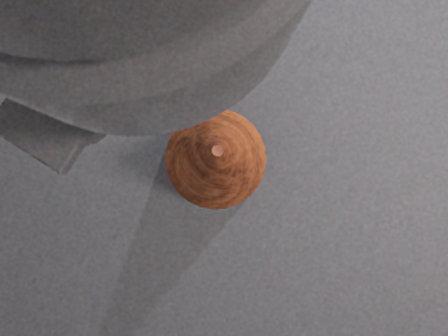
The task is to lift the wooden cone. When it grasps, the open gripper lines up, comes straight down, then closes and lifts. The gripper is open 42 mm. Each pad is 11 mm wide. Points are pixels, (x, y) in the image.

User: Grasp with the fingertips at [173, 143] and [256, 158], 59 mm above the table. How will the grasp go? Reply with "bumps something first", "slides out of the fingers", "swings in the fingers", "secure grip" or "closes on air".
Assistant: secure grip
